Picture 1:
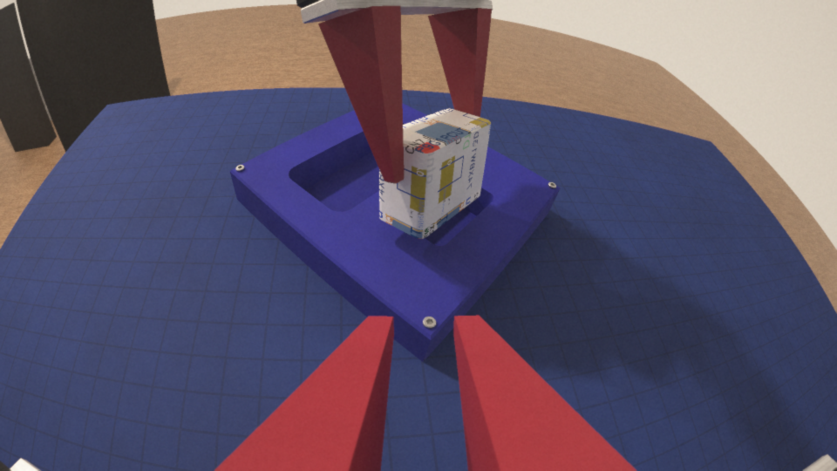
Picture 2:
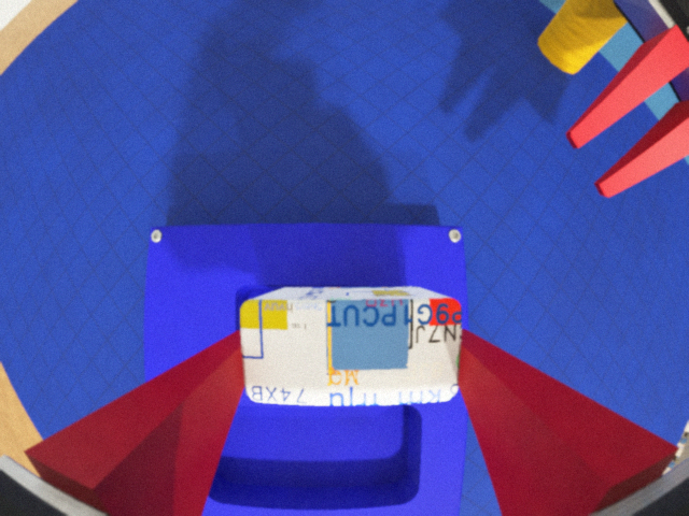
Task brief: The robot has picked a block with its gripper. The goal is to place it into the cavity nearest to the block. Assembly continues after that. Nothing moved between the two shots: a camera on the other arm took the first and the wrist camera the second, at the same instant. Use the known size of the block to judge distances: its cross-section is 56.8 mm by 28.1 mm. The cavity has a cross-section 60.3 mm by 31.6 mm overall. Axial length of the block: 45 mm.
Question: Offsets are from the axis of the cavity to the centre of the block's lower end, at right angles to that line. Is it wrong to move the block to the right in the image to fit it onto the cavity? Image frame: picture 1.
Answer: No

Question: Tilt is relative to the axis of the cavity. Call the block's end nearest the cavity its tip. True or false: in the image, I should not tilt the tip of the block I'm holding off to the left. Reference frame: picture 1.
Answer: False

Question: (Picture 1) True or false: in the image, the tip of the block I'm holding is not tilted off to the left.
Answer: True

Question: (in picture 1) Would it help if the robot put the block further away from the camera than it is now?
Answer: Yes

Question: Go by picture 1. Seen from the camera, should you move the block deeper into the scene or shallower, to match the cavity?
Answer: Deeper

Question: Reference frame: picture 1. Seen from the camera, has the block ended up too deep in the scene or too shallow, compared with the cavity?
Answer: Too shallow

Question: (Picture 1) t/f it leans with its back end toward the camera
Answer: false

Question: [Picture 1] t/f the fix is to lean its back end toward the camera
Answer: true

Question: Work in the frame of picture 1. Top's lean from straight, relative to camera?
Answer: 9° away from the camera.
